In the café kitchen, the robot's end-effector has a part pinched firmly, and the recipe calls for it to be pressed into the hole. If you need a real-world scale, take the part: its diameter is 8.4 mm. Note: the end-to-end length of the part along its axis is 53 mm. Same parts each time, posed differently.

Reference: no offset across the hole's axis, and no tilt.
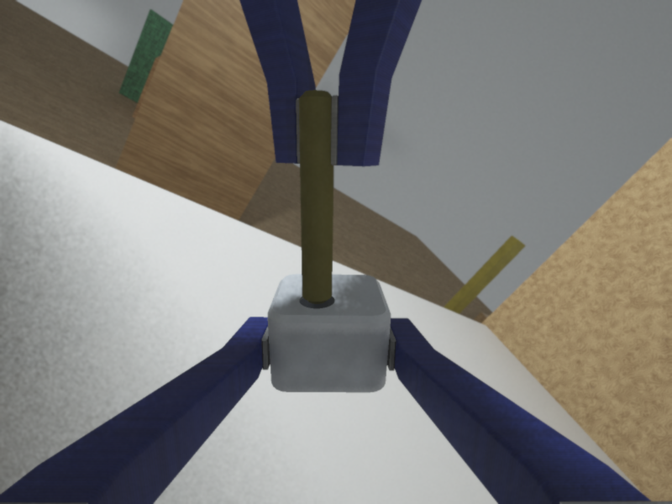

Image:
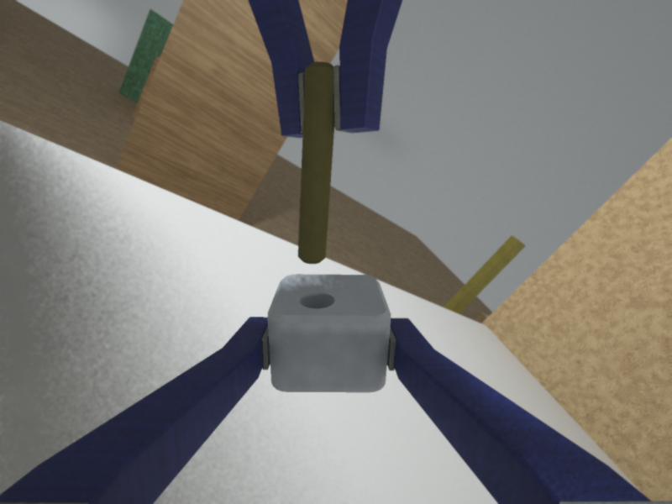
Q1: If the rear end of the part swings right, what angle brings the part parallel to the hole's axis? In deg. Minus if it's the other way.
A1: -3
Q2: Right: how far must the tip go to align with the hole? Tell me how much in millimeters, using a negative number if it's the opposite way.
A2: 1.6
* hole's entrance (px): (317, 300)
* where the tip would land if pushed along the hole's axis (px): (311, 286)
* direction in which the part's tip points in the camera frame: [-0.07, 0.96, 0.28]

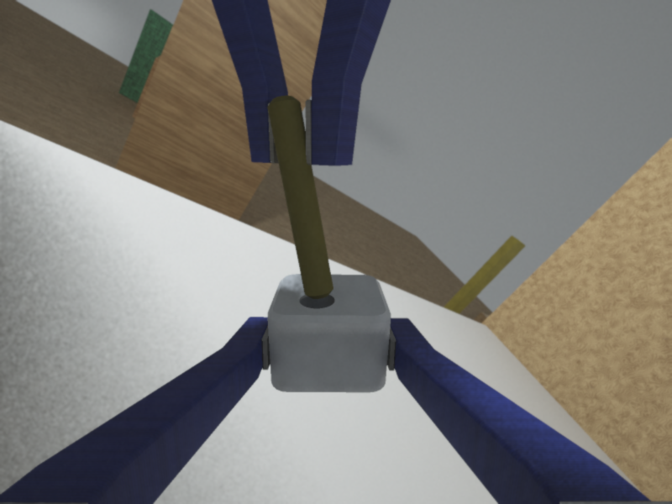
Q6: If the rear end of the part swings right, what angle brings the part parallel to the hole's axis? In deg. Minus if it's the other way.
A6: 10
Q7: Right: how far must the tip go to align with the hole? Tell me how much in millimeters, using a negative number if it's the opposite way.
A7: -0.8
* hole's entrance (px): (317, 300)
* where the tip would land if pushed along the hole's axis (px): (319, 297)
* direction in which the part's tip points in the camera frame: [0.17, 0.96, 0.21]

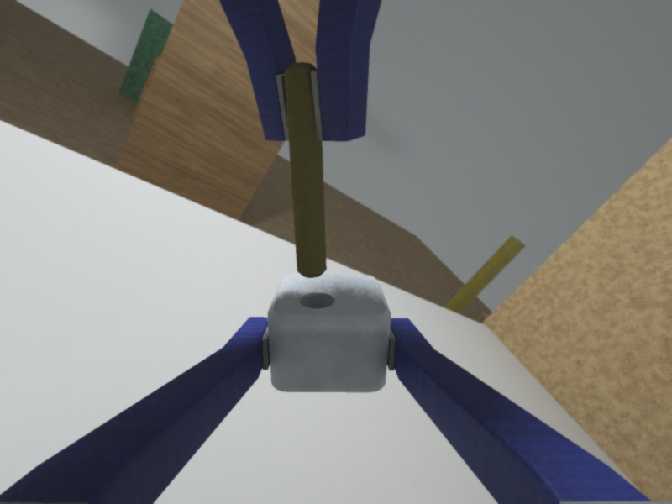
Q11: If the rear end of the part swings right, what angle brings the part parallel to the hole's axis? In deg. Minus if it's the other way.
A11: 2
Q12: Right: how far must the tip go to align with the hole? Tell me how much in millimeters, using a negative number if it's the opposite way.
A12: 1.4
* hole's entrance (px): (317, 300)
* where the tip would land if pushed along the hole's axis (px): (312, 295)
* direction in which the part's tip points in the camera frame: [0.02, 0.96, 0.28]

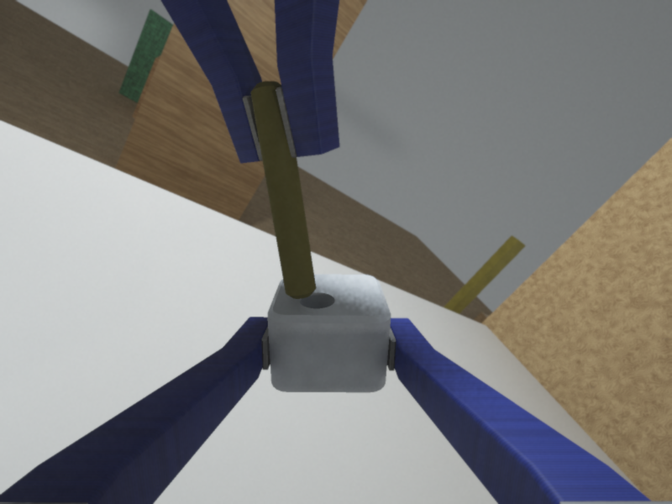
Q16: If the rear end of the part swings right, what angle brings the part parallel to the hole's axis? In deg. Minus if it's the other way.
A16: 8
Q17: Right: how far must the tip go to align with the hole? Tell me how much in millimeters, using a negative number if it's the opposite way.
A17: 4.2
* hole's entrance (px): (317, 300)
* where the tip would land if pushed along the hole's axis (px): (301, 304)
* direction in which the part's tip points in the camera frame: [0.13, 0.97, 0.21]

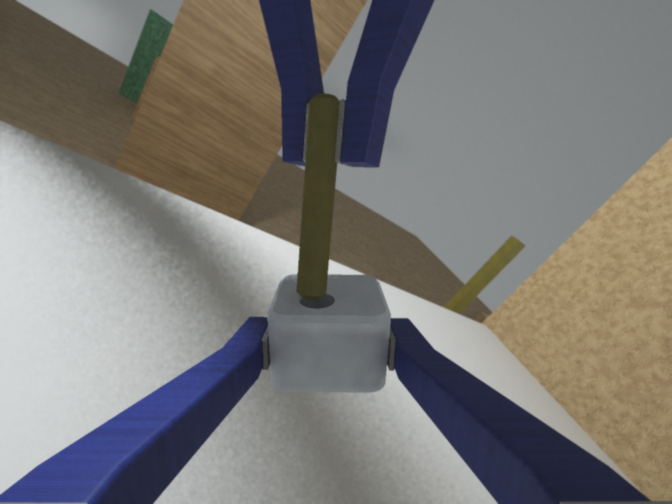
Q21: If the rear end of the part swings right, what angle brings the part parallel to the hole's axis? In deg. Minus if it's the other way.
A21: -5
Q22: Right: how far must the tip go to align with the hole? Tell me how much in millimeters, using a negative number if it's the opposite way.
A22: 1.7
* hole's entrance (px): (317, 300)
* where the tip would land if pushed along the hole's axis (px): (310, 300)
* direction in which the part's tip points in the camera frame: [-0.09, 0.99, 0.15]

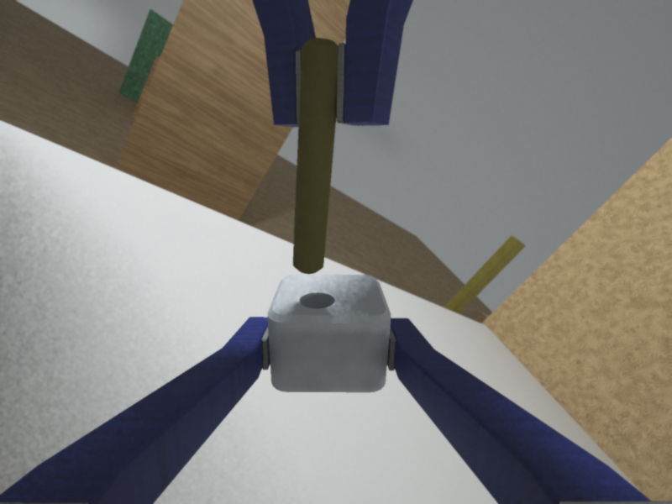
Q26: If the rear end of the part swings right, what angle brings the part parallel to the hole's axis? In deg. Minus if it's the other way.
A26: -4
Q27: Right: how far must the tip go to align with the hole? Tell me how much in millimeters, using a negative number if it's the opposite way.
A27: 2.5
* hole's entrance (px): (317, 300)
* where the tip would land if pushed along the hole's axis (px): (308, 300)
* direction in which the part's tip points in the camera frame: [-0.09, 0.92, 0.38]

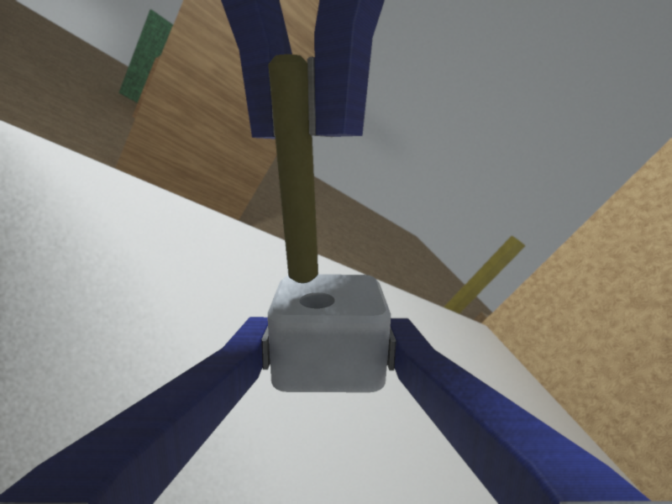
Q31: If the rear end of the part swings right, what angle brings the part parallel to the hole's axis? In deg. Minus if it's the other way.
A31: 3
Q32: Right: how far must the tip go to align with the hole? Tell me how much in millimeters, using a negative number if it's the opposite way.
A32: 3.7
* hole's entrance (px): (317, 300)
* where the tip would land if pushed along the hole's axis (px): (304, 298)
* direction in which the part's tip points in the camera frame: [0.02, 0.90, 0.43]
